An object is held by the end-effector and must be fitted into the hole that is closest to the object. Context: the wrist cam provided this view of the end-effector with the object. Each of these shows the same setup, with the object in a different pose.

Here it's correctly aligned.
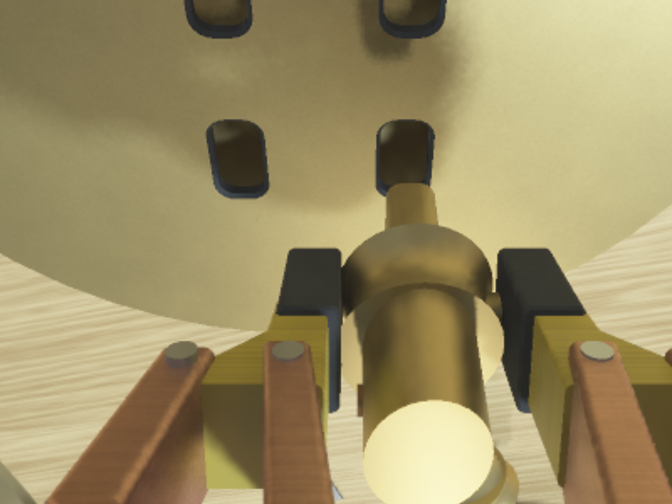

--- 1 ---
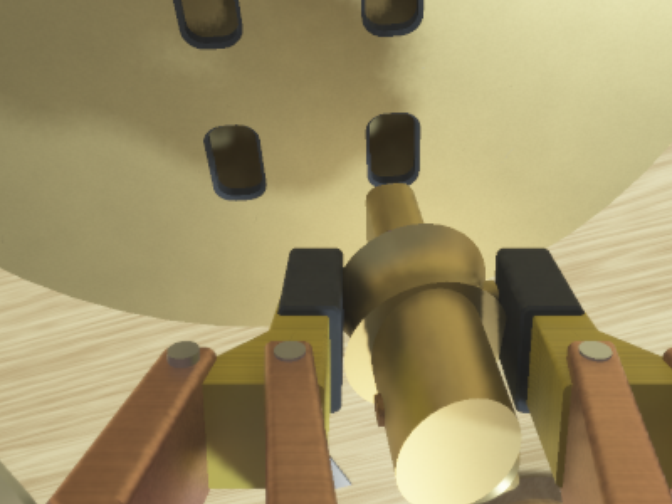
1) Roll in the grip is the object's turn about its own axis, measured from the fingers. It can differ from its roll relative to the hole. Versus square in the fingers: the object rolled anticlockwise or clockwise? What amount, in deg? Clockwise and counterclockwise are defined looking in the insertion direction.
Anticlockwise, 1°
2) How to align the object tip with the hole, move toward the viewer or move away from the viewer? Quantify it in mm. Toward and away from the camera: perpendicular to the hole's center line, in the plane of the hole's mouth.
Away, 5.7 mm
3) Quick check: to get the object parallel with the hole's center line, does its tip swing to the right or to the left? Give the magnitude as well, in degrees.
Right, 5°
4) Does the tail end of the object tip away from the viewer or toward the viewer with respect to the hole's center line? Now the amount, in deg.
Away, 1°
